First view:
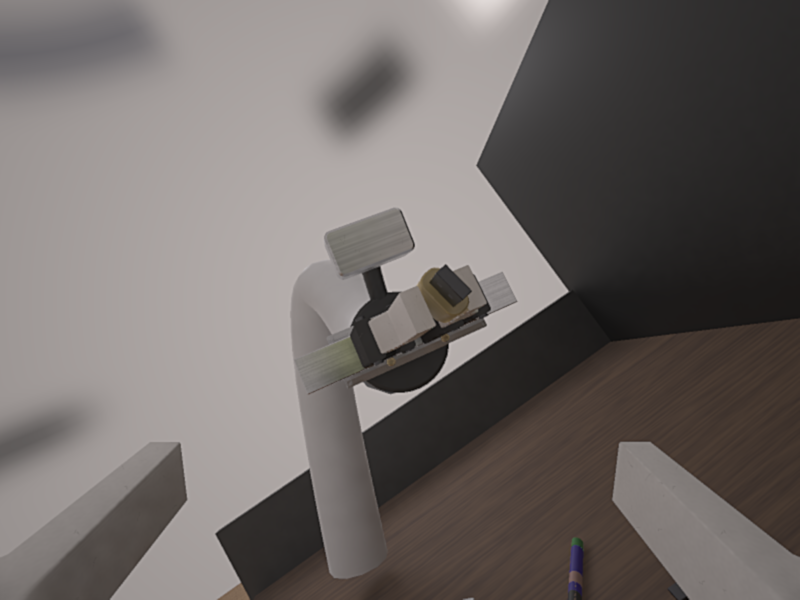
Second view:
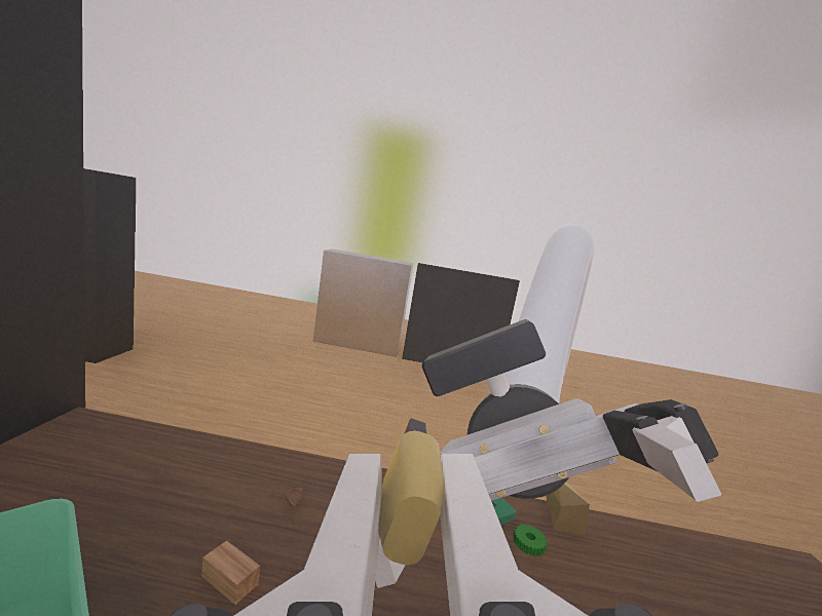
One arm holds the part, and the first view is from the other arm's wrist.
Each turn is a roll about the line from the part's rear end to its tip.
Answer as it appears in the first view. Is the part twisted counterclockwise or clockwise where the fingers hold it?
Counterclockwise
